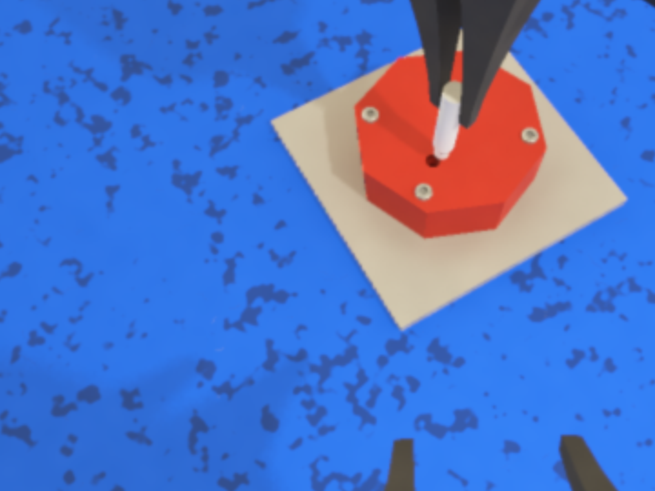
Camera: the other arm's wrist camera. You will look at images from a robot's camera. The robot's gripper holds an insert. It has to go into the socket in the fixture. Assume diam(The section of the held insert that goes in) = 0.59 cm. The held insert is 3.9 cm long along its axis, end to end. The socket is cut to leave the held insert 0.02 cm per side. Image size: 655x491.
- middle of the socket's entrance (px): [433, 160]
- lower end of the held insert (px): [441, 152]
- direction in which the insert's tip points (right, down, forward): [-0.06, 0.20, 0.98]
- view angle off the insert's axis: 30°
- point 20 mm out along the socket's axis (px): [435, 129]
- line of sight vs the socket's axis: 34°
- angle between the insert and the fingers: 7°
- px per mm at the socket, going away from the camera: 2.2
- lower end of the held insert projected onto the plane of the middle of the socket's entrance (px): [440, 159]
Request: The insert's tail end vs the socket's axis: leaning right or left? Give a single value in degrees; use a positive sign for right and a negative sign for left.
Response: 3
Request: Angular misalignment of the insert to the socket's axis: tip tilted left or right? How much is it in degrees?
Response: left, 3°
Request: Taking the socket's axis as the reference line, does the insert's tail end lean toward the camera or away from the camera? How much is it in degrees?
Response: toward, 5°
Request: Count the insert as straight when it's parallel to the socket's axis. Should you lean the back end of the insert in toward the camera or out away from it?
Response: away
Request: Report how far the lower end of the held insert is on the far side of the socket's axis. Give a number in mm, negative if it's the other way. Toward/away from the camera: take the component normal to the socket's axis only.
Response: 1.2
